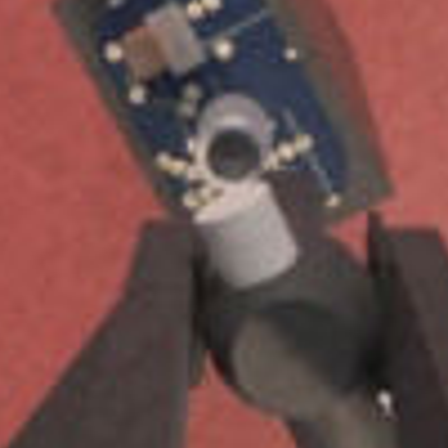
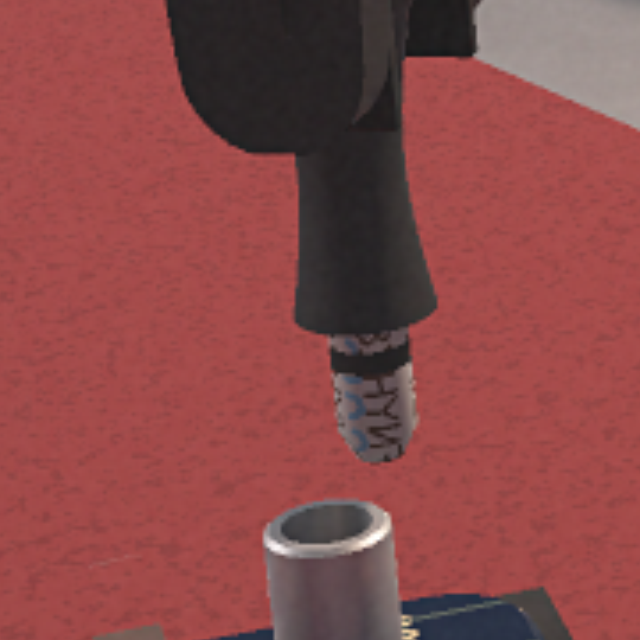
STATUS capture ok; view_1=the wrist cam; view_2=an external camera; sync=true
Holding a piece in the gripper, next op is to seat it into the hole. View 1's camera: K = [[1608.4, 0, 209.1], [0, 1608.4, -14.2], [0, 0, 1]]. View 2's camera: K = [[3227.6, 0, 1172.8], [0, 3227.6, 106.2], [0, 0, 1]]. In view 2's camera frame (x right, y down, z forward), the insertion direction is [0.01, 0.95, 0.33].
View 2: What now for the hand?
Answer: Move the piece 4.2 mm left and 4.3 mm toward the camera. Then slide it straight in.
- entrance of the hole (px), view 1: (232, 156)
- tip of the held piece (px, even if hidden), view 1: (280, 184)
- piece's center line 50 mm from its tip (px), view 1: (294, 351)
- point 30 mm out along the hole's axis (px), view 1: (227, 239)
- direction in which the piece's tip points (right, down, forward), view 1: [0.02, -0.15, 0.99]
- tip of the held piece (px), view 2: (381, 453)
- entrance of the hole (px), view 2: (326, 524)
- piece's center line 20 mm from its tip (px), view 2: (353, 191)
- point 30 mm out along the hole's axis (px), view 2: (284, 123)
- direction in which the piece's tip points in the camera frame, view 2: [0.02, 0.95, 0.32]
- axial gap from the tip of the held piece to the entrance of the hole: 3.0 mm
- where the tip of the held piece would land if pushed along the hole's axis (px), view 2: (384, 491)
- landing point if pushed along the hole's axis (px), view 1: (279, 177)

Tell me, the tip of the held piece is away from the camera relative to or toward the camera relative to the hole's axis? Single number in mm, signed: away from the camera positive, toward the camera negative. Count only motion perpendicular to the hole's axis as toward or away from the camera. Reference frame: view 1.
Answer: 2.4

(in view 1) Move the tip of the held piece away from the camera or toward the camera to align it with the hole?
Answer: toward
